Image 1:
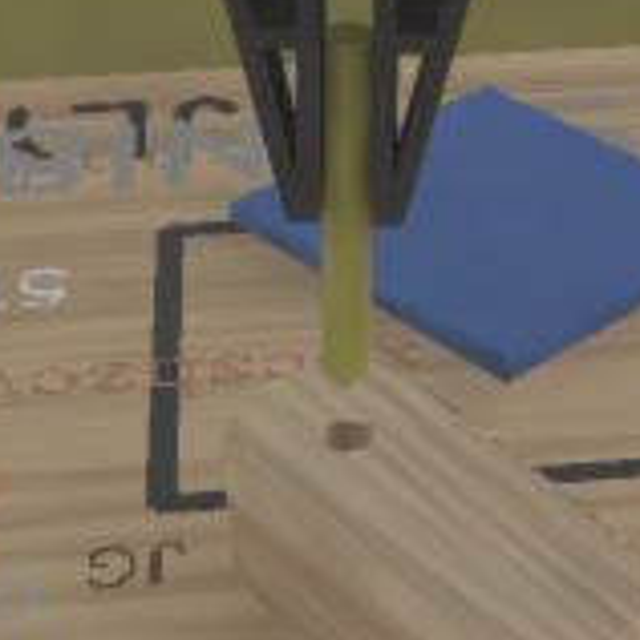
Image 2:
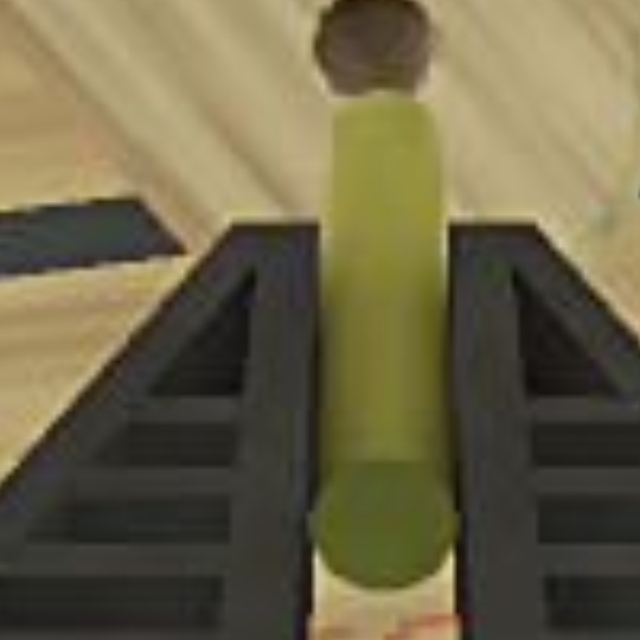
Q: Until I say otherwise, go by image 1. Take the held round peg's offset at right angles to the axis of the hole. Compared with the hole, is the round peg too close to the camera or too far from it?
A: Too far
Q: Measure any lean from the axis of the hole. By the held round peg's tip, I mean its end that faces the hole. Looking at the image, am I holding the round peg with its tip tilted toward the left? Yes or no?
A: Yes
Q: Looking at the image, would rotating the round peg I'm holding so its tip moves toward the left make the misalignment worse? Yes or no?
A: Yes
